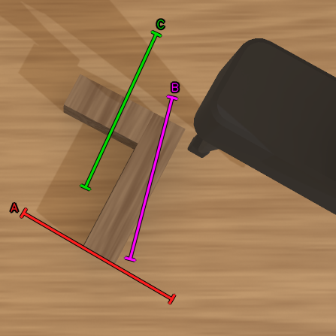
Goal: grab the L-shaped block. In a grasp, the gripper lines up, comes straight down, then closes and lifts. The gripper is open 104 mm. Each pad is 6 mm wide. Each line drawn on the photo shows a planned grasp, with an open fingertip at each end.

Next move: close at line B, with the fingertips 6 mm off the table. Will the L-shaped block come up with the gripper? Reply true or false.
false
